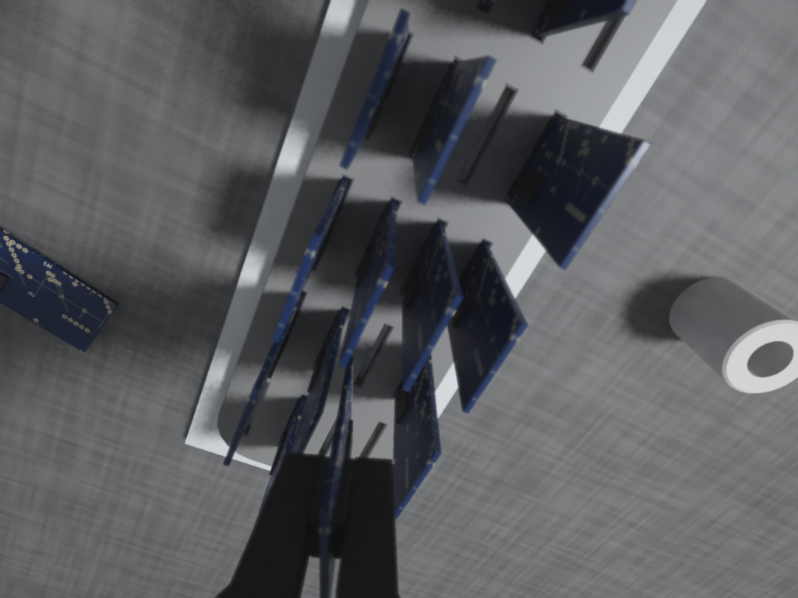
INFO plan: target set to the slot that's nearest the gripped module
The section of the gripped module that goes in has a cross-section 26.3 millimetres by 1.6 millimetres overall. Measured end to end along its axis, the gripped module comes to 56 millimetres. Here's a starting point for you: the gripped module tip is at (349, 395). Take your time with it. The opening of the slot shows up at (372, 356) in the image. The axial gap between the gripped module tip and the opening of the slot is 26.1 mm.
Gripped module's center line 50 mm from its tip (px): (328, 541)
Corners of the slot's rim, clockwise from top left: (384, 324), (391, 327), (360, 386), (353, 384)
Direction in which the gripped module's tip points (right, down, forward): [-0.02, -0.35, 0.94]
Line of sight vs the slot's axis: 34°
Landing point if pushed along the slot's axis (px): (357, 347)

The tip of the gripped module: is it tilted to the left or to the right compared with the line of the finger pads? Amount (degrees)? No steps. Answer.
Left, 2°

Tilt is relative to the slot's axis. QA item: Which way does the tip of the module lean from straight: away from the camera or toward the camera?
The tip leans 6° away from the camera.

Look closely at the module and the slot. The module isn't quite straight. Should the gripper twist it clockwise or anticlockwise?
clockwise

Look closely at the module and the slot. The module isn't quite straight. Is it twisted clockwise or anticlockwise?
anticlockwise

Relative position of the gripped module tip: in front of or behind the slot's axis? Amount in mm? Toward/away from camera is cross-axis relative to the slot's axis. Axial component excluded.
In front, 3.2 mm

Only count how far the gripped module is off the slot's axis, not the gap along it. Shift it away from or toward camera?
Away

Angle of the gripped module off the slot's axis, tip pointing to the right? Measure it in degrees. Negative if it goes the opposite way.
-1
